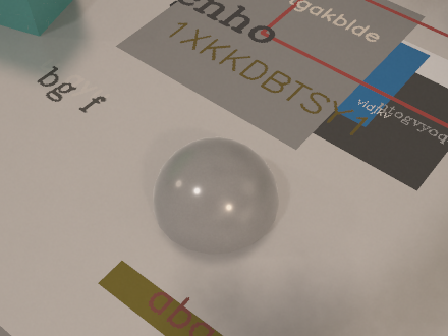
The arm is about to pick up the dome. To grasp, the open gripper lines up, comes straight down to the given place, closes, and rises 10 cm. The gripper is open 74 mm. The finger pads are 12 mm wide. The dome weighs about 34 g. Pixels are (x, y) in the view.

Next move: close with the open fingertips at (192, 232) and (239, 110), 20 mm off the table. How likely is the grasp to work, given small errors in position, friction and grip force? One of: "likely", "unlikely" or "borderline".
borderline
